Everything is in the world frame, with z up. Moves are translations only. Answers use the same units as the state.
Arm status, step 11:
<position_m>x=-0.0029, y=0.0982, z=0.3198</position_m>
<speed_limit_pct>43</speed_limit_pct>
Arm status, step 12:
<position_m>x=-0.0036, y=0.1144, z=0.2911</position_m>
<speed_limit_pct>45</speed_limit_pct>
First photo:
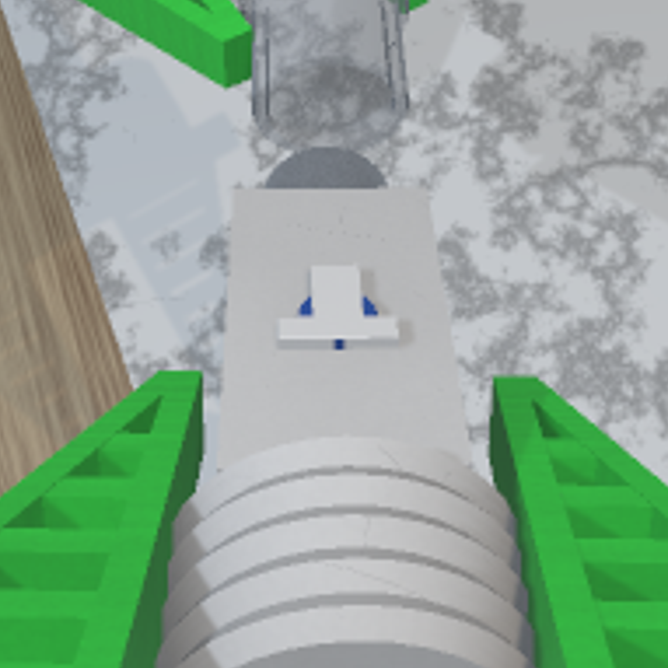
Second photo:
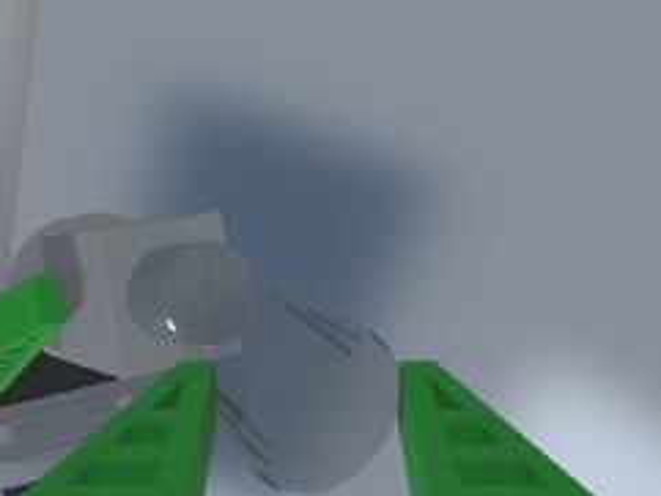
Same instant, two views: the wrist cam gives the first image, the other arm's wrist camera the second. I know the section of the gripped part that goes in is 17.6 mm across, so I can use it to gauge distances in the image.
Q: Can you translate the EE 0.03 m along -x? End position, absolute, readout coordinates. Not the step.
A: x=-0.0336, y=0.1144, z=0.2911
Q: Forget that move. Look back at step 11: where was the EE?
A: x=-0.0029, y=0.0982, z=0.3198
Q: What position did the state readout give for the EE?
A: x=-0.0036, y=0.1144, z=0.2911
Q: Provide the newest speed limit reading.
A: 45%
